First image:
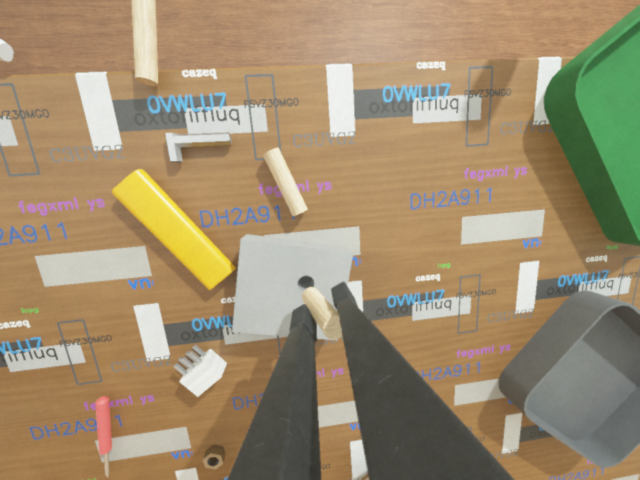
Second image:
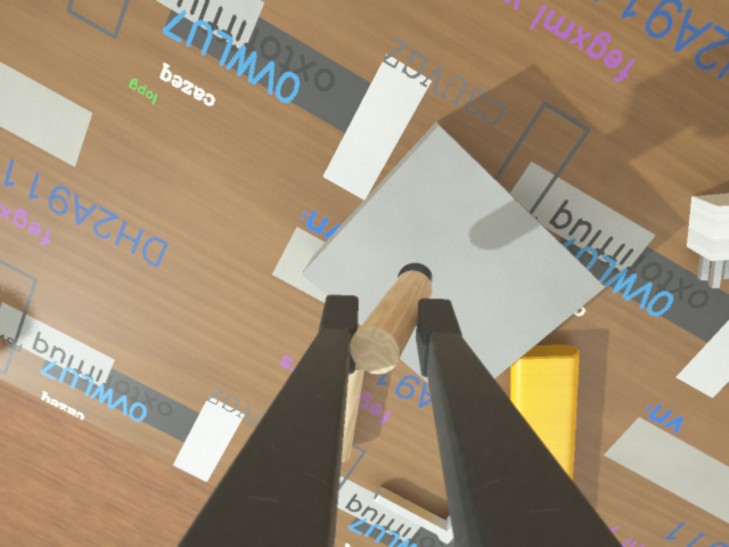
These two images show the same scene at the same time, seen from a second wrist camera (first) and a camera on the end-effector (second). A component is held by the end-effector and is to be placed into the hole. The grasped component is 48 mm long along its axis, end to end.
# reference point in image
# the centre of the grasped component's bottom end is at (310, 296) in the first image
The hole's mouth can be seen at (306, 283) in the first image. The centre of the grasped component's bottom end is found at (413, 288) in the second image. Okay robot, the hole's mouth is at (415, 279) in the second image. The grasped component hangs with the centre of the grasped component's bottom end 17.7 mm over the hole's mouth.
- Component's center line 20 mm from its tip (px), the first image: (319, 307)
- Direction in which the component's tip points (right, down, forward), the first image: [-0.28, -0.12, 0.95]
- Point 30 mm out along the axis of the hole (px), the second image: (414, 313)
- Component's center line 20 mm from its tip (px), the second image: (399, 310)
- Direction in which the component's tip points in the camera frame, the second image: [0.28, -0.28, 0.92]
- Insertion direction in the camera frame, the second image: [0.10, -0.34, 0.94]
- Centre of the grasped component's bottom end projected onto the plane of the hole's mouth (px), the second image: (413, 270)
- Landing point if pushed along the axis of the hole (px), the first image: (309, 286)
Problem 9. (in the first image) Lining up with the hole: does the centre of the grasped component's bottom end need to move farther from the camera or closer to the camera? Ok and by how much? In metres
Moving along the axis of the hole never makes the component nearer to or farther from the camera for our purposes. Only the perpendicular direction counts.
0.0027 m closer
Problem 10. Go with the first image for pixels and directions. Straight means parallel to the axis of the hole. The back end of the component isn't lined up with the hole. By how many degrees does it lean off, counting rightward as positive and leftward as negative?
+11°
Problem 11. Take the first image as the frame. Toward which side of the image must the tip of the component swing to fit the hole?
Right
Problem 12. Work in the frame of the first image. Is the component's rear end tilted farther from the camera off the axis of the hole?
No
